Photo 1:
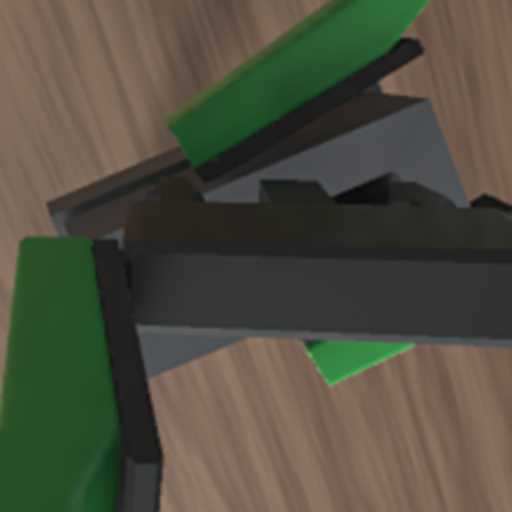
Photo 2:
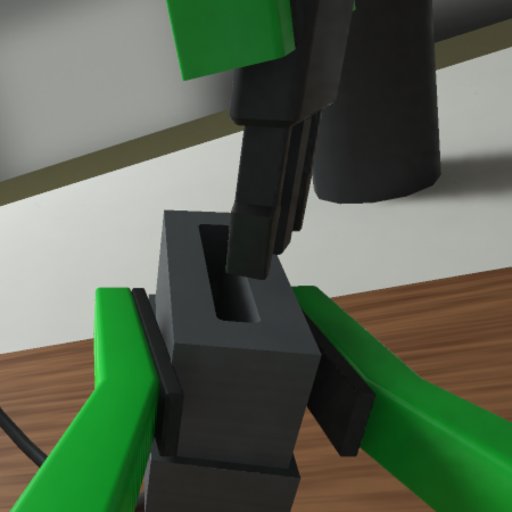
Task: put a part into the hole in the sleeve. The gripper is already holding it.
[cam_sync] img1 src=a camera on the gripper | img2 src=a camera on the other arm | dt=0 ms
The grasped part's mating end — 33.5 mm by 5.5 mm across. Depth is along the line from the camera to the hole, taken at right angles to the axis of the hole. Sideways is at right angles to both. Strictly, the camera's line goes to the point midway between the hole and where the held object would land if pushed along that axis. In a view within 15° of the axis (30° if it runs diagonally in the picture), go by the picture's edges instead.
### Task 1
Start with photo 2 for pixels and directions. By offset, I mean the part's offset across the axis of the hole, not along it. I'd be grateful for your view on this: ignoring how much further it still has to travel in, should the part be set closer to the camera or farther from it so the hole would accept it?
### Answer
farther
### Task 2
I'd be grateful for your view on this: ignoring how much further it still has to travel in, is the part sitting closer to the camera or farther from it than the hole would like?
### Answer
closer
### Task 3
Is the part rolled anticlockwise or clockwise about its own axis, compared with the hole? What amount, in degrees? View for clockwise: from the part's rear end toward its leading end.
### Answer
Clockwise, 23 degrees
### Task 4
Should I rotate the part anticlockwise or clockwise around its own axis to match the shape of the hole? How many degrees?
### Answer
Anticlockwise, 23 degrees
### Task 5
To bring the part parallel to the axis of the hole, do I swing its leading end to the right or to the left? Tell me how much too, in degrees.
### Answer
Left, 2 degrees
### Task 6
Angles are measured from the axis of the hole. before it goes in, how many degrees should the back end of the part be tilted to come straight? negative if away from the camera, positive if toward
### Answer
+8°
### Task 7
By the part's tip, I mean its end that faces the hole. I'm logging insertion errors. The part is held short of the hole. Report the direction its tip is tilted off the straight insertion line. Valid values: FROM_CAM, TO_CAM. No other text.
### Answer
TO_CAM
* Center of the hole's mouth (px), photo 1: [277, 245]
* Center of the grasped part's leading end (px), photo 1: [286, 201]
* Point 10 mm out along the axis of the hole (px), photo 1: [298, 260]
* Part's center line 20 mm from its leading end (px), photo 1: [309, 240]
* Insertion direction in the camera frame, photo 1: [0.01, -0.15, 0.99]
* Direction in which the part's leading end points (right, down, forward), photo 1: [0.14, -0.21, 0.97]
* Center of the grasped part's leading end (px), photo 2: [267, 247]
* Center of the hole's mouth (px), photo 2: [224, 265]
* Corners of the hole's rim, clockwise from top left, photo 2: [197, 223], [230, 225], [261, 323], [216, 320]
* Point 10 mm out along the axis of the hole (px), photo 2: [233, 212]
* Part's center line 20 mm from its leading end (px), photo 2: [287, 121]
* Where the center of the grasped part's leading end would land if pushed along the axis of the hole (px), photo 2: [262, 273]
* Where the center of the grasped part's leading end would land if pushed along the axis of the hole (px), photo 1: [276, 196]
